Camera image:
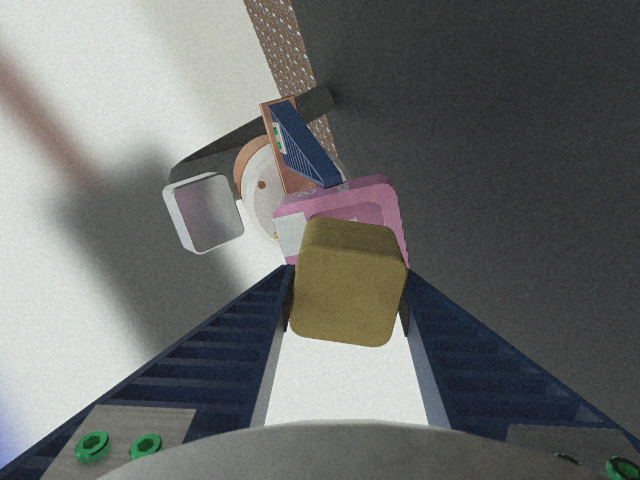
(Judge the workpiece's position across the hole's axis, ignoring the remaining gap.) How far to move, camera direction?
5.3 mm away from the camera.
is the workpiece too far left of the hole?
yes
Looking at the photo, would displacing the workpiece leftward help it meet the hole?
No
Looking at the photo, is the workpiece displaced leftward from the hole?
Yes
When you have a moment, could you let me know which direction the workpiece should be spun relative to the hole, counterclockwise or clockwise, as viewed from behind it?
Counterclockwise
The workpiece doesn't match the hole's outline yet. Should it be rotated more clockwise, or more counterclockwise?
It should be rotated more counterclockwise.
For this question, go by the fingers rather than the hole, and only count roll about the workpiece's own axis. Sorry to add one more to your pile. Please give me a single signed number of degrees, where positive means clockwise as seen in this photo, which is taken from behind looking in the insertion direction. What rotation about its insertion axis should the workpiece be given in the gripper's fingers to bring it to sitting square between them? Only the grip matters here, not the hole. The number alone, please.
-7
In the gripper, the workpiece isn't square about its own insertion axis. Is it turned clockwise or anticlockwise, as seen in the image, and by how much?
clockwise, 7°
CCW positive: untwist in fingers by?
+7°
